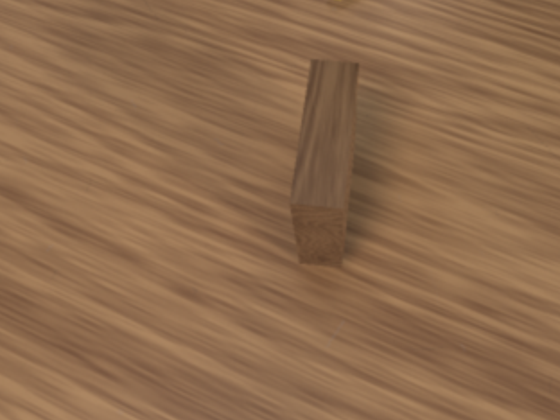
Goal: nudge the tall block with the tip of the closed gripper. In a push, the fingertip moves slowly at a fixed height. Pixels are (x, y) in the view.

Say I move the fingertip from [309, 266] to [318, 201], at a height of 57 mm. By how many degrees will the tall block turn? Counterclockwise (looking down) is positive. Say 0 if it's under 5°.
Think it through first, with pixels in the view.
In the view, it goes mostly up.
The center of mass is at [327, 169]. Projected to the push's height, it's at [326, 147].
The push's line passes through the center of mass.
Pushing up, through the center of mass, slides it with almost no turn.
Answer: 0
